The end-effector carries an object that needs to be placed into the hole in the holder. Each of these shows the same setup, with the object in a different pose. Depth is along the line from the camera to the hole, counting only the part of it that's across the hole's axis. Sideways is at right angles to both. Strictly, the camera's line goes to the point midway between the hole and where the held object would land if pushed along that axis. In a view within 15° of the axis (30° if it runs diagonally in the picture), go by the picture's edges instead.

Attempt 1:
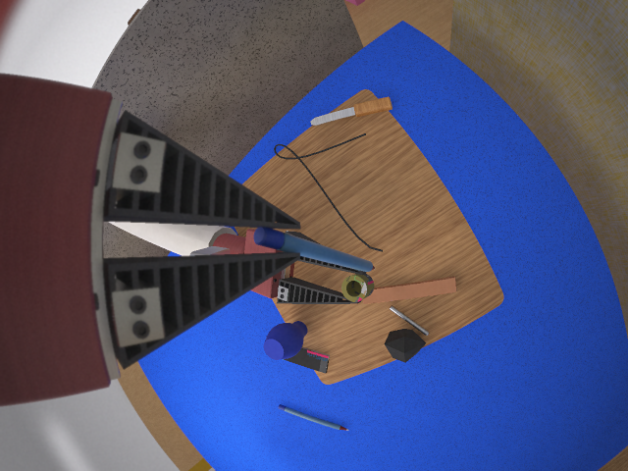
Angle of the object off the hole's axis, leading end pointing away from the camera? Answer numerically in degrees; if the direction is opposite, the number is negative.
-0.7
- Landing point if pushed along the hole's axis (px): (375, 268)
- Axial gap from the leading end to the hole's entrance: 0.14 cm

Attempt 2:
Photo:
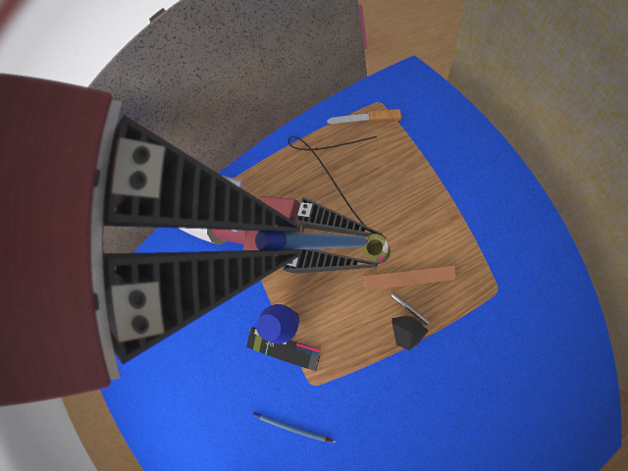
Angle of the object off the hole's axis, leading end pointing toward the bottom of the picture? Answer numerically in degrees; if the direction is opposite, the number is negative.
-11.5
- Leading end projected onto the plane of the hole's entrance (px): (370, 243)
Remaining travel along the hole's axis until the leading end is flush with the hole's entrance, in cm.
Can't tell exactly from nearly end-on: roughly 0.00 to 1.90 cm. A look from the side would help.

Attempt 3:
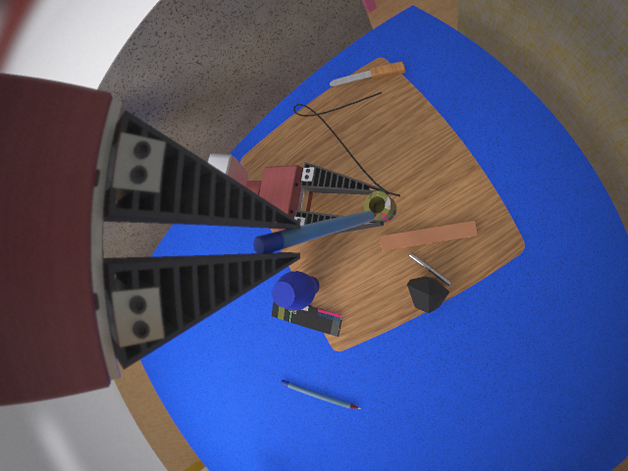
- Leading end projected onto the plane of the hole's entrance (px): (376, 214)
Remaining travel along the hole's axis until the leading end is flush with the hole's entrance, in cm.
Can't tell exactly at this size: roughly 0.00 to 0.70 cm. A closer look would settle it.

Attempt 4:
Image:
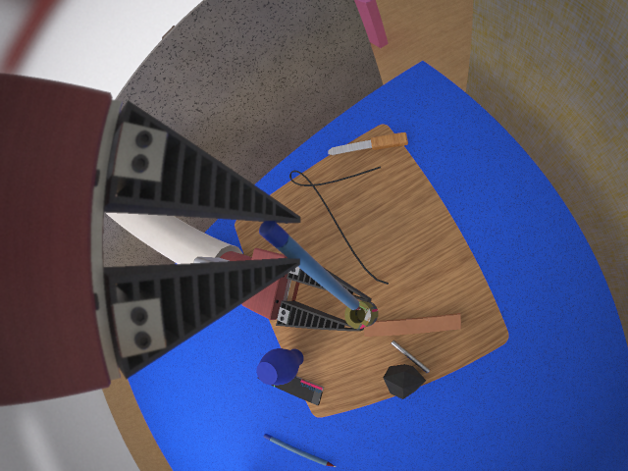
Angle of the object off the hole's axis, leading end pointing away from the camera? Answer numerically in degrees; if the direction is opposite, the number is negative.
+5.6
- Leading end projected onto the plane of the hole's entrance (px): (362, 309)
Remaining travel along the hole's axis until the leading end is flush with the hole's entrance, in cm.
Can't tell exactly at this size: roughly 0.00 to 1.30 cm. A closer look would settle it.

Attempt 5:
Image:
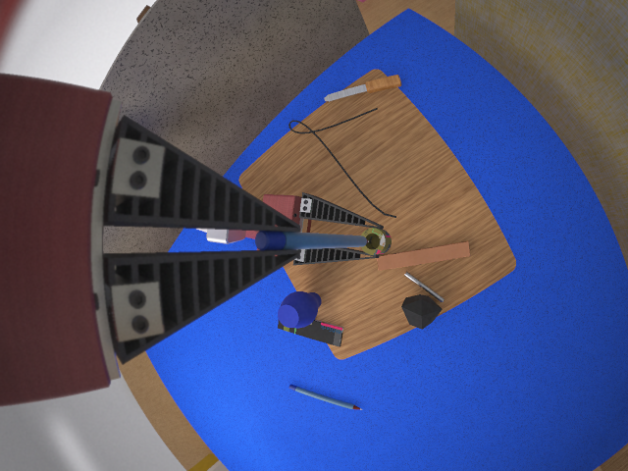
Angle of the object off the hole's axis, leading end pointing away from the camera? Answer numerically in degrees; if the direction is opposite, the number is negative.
0.0
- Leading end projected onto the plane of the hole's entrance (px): (372, 241)
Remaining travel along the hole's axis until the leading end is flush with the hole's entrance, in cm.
Can't tell exactly at this size: roughly 0.00 to 1.90 cm. A closer look would settle it.
